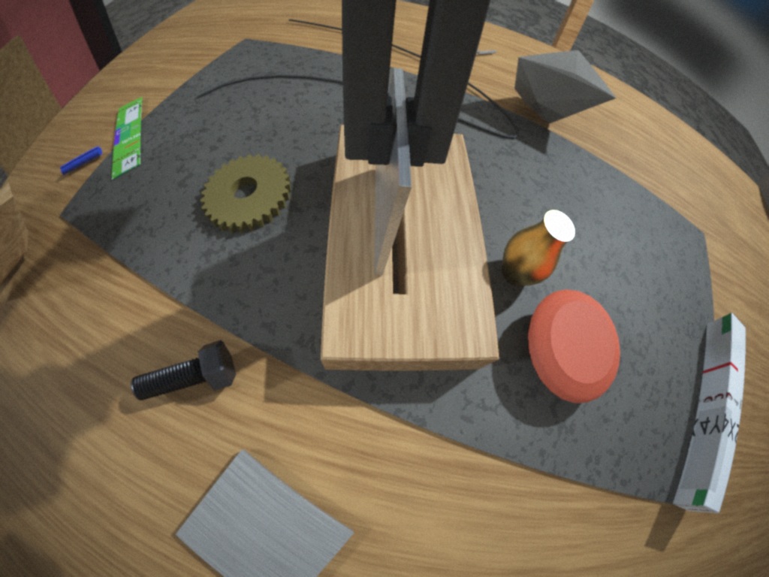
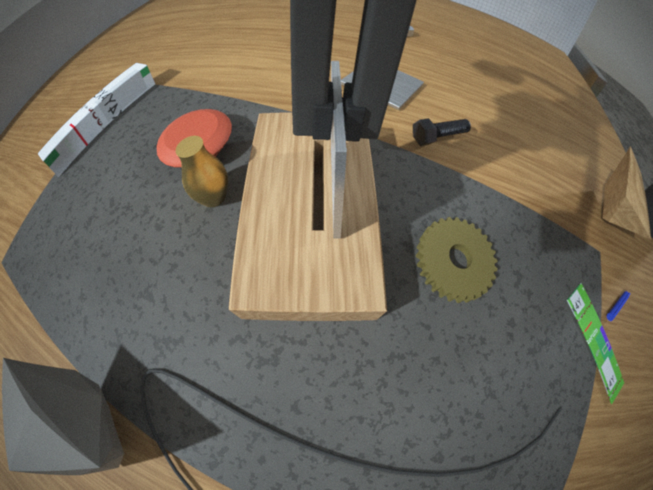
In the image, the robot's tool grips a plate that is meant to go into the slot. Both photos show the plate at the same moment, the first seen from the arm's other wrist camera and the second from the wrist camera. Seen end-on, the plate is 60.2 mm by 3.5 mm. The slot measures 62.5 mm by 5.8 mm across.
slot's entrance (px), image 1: (398, 229)
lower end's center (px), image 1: (378, 215)
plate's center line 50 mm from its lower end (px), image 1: (396, 135)
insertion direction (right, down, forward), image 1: [-0.09, 0.39, 0.92]
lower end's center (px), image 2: (335, 188)
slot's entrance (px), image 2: (318, 179)
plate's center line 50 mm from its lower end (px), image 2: (337, 114)
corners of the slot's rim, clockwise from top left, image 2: (314, 139), (323, 139), (324, 229), (312, 229)
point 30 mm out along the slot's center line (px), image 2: (319, 140)
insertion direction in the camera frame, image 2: [-0.03, 0.42, 0.91]
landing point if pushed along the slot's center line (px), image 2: (335, 189)
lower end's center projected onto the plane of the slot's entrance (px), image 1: (378, 216)

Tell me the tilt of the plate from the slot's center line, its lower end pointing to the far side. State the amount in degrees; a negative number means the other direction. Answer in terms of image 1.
+0.8

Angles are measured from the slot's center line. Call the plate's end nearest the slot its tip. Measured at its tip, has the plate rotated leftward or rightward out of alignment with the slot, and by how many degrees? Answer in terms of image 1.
Leftward, 2.7°

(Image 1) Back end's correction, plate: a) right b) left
b

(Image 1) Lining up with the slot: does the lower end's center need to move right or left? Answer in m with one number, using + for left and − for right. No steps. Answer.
-0.0098

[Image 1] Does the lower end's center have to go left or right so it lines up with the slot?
right

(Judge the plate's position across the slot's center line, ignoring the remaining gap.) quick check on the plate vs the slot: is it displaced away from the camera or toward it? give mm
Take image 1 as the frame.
away from the camera, 5.3 mm

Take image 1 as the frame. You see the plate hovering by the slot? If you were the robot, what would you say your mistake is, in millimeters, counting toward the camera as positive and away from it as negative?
-5.3 mm

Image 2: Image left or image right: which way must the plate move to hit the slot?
Image left
